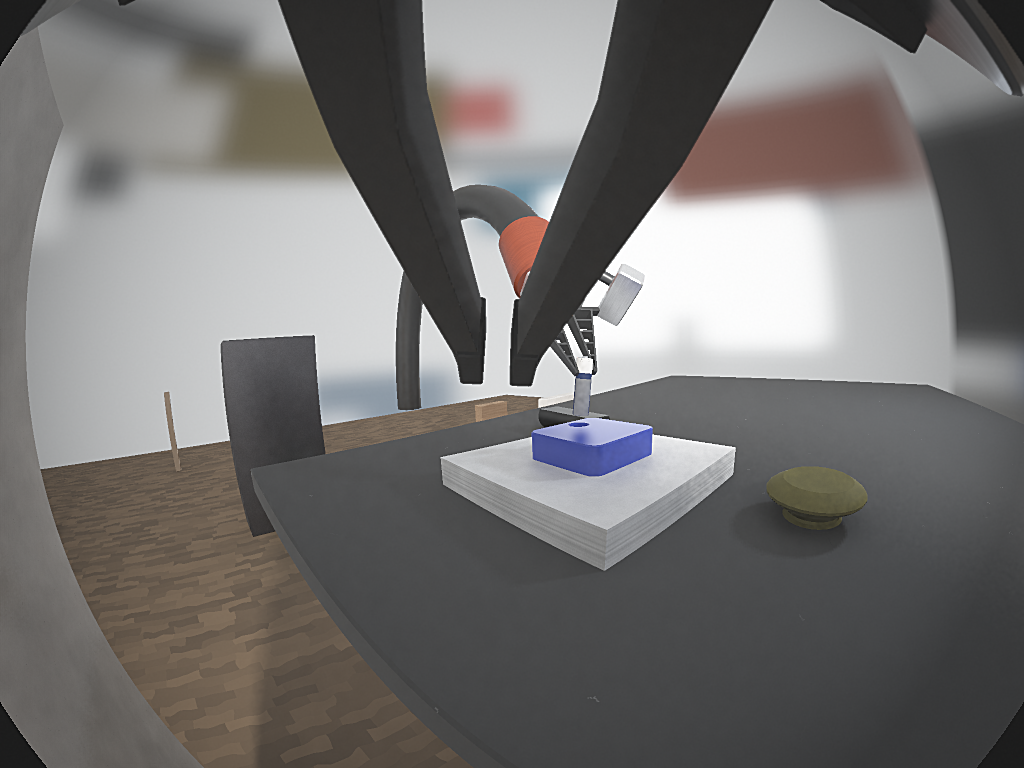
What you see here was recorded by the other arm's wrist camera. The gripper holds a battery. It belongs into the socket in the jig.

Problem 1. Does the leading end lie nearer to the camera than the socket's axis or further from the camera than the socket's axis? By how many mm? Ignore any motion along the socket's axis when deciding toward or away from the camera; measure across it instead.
Unclear from this view: somewhere between 1.0 mm further and 18.0 mm further. I'd look again from closer, or from another side.
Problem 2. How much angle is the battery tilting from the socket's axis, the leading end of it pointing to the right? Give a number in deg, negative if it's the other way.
-6
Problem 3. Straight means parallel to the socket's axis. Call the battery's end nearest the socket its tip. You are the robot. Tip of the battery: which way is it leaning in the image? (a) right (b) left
b
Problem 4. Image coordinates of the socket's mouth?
(578, 424)
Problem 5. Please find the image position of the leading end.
(580, 414)
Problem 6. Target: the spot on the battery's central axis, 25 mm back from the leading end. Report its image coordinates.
(582, 386)
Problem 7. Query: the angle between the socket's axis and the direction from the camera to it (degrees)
78
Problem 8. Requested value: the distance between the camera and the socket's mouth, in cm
33.0 cm
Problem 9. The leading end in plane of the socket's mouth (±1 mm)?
No
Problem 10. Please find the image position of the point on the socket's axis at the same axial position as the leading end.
(578, 415)
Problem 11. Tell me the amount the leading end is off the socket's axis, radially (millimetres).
3.9
